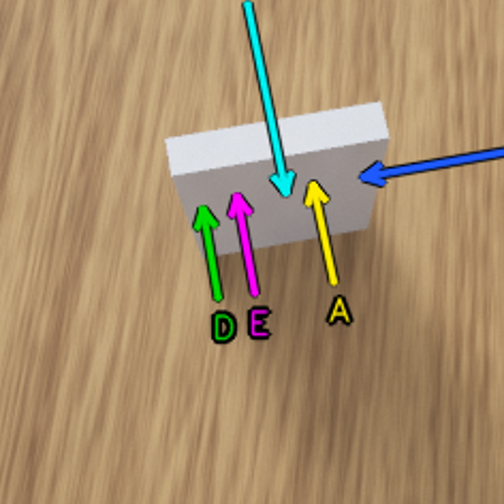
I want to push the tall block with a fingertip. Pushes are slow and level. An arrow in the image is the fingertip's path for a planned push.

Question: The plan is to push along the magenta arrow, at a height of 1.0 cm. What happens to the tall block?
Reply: It slides, and turns clockwise by about 40° (seen from above).
